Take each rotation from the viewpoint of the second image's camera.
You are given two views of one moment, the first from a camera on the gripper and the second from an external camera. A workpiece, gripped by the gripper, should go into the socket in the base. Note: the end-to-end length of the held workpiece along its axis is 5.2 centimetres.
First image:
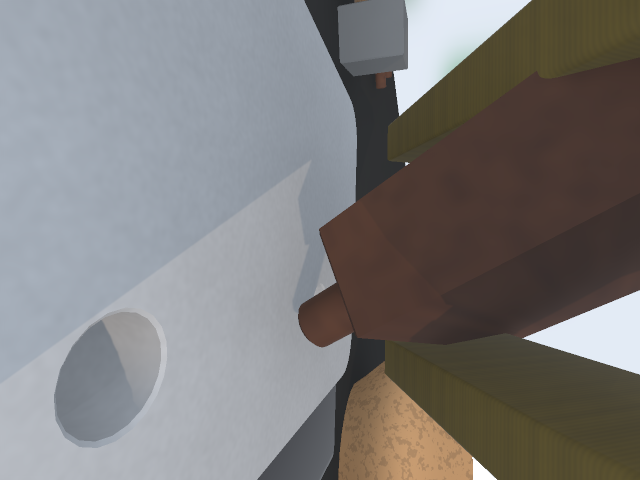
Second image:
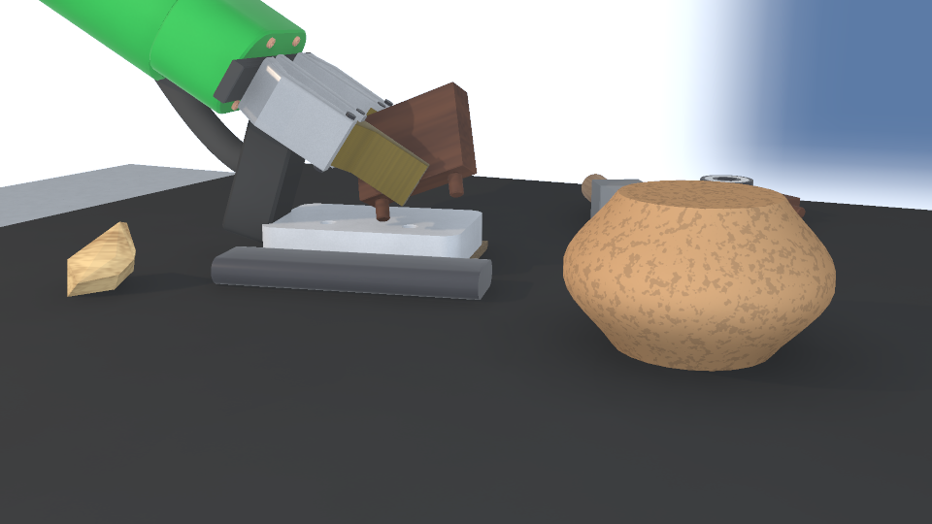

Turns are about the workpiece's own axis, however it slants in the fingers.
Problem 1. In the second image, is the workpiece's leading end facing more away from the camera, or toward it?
Toward

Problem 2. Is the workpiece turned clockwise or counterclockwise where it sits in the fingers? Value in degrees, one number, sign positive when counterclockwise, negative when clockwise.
15
